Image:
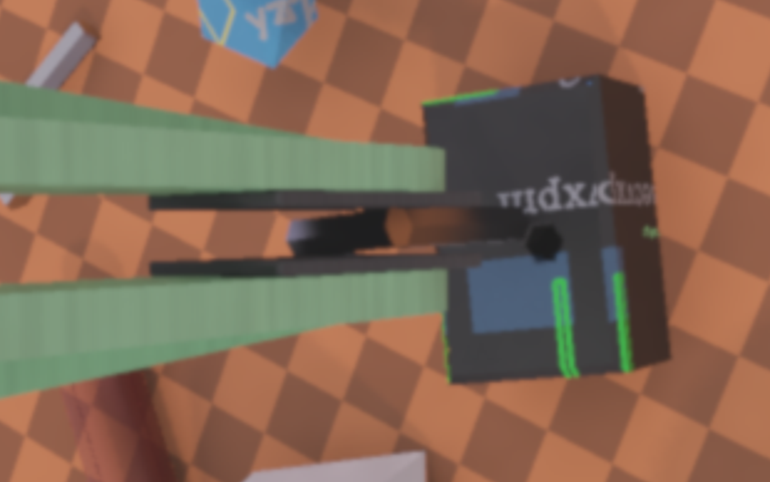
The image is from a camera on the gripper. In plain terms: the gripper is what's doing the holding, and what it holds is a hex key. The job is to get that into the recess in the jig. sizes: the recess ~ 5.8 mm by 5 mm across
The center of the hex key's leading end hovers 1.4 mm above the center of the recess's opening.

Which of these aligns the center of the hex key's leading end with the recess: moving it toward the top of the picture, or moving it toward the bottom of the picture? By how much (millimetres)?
3 mm down
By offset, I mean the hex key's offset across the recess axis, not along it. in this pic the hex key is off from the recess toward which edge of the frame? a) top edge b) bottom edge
a
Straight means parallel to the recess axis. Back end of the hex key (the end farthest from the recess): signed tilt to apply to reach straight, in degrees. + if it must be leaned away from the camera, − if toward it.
-3°
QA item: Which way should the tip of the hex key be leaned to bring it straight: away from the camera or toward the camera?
The tip should be leaned 3° away from the camera.
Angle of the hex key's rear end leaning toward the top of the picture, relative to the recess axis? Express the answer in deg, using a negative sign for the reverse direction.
-1
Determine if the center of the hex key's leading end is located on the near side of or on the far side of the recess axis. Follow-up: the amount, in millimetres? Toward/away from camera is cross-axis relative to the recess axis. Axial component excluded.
3 mm to the far side
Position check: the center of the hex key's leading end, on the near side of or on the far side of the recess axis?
far side
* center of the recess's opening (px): (542, 243)
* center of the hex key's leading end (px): (515, 223)
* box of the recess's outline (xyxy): [524, 224, 560, 261]
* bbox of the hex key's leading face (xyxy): [499, 206, 531, 240]
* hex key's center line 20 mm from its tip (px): (437, 226)
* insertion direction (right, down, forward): [0.34, -0.01, 0.94]
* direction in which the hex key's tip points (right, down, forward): [0.38, -0.03, 0.92]
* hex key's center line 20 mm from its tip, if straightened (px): (443, 223)
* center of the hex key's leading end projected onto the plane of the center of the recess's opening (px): (519, 223)
